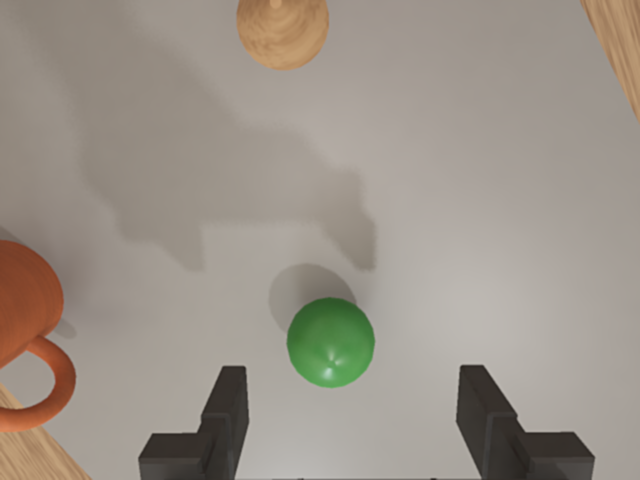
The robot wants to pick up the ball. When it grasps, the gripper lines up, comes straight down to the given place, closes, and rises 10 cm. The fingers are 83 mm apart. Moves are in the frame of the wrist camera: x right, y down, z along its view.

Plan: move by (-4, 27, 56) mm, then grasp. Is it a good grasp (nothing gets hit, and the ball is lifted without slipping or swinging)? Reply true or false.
false

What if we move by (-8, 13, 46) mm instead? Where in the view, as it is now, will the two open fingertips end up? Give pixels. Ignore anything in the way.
(246, 388) and (411, 387)

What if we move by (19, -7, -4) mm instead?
(294, 381) and (508, 380)
